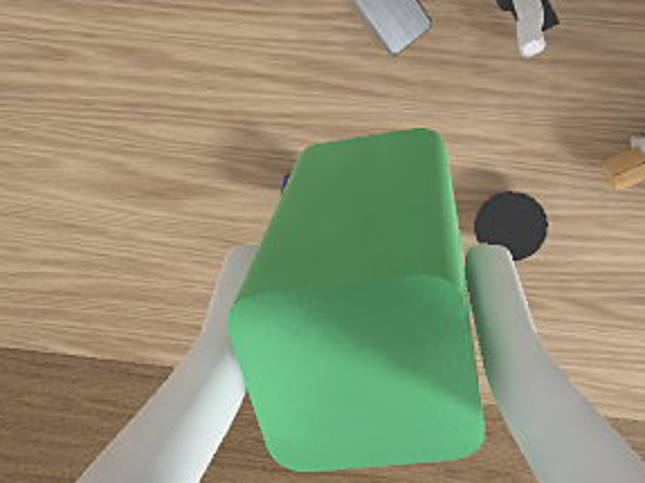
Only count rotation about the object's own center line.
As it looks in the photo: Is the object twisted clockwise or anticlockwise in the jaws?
anticlockwise
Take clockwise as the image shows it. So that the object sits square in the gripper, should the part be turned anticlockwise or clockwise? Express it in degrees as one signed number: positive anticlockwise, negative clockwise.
-11
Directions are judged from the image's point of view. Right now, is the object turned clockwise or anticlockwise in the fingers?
anticlockwise
